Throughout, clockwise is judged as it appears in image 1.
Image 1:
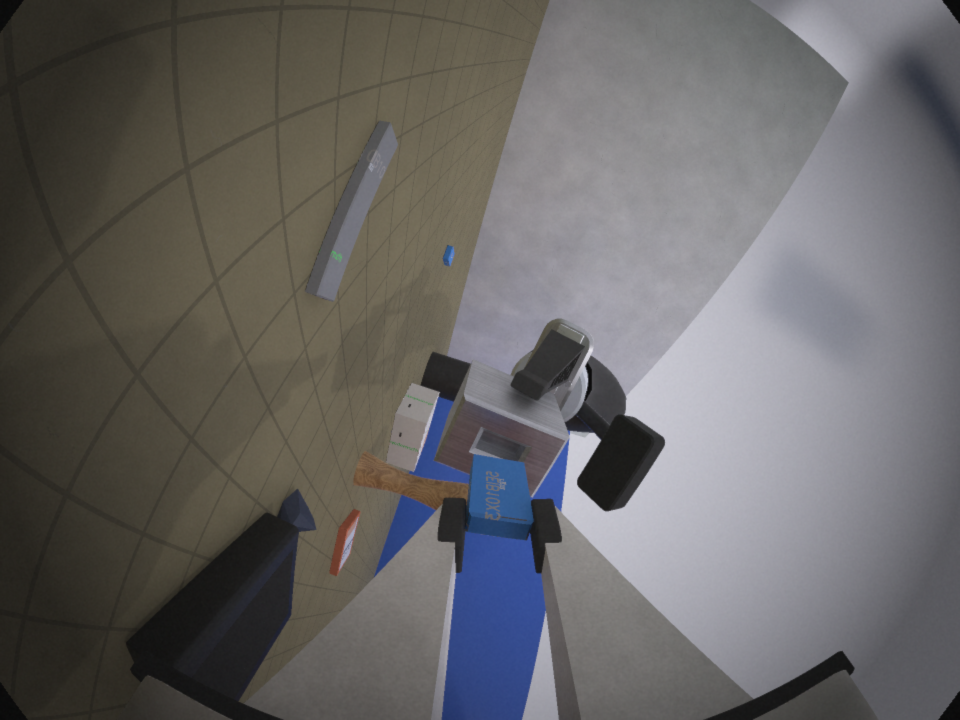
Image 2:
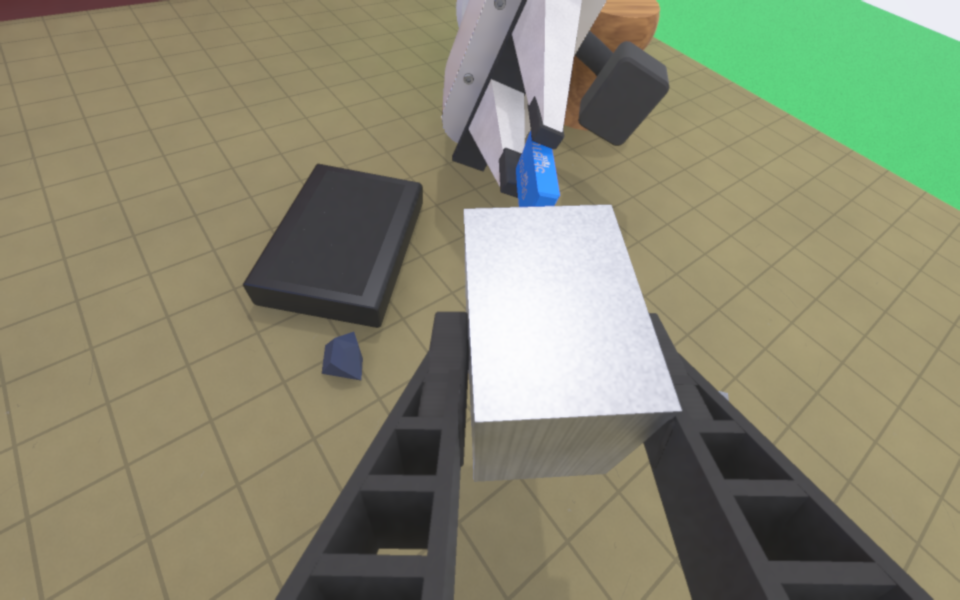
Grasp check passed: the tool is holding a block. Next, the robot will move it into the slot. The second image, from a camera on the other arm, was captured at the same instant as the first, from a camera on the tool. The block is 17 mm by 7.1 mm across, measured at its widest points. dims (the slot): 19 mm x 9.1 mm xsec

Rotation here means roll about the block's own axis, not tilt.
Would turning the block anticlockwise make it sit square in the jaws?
yes
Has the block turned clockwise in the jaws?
yes
